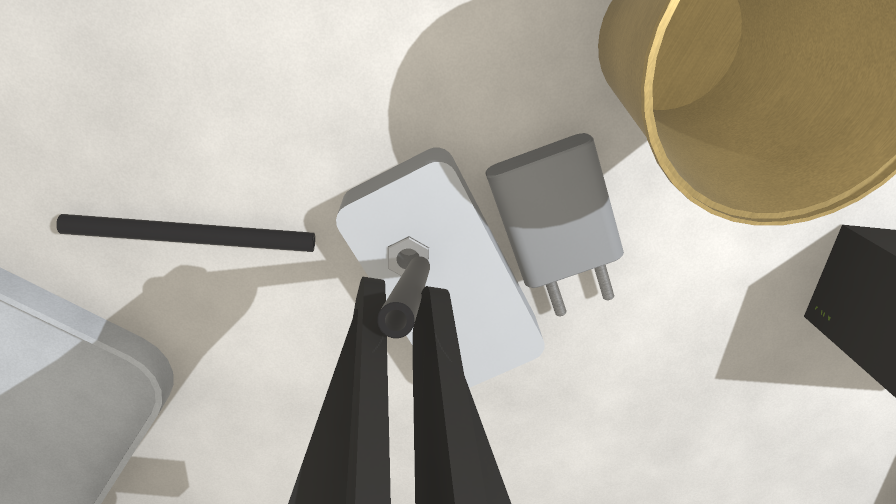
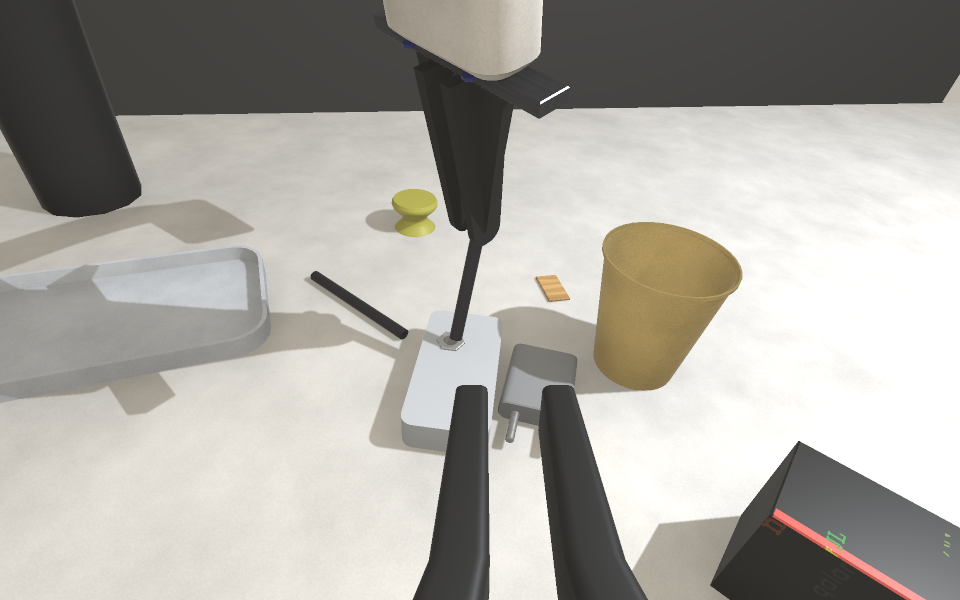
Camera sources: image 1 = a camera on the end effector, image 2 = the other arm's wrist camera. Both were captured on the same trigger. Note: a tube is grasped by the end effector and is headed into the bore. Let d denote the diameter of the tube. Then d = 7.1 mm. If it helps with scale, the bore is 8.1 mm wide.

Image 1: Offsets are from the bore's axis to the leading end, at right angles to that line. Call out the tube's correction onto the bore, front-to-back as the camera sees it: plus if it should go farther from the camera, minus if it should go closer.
-1 mm
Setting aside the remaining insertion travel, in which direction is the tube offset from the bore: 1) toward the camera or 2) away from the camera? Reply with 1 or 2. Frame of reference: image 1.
2
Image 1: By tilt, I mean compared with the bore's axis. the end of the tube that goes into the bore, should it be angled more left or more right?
left
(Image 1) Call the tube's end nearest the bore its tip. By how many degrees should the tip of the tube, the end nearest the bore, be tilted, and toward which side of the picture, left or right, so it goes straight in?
3° to the left
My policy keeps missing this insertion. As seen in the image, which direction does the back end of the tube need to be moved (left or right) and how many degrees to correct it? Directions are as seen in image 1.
Right, 3 degrees
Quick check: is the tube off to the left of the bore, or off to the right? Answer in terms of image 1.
It's off to the right.
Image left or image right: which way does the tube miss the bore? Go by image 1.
Image right
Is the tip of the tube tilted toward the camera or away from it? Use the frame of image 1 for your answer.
away
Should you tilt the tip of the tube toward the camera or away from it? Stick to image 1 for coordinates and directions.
toward
